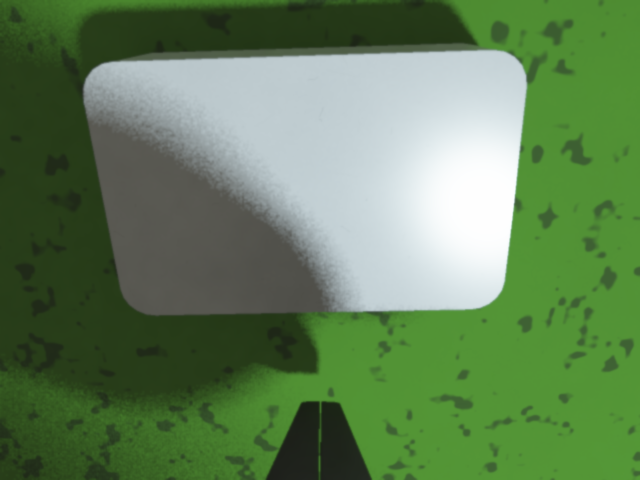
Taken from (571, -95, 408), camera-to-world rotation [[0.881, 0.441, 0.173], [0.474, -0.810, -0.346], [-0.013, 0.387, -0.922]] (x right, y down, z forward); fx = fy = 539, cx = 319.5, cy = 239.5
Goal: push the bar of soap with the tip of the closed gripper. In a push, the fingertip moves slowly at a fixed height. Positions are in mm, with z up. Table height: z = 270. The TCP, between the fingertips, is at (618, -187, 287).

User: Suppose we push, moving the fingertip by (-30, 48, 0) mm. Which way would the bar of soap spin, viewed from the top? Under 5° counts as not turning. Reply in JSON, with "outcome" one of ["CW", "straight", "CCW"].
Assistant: {"outcome": "straight"}

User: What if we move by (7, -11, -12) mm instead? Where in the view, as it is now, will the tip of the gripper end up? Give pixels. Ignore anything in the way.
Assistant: (324, 417)

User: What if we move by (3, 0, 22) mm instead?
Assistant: (329, 474)
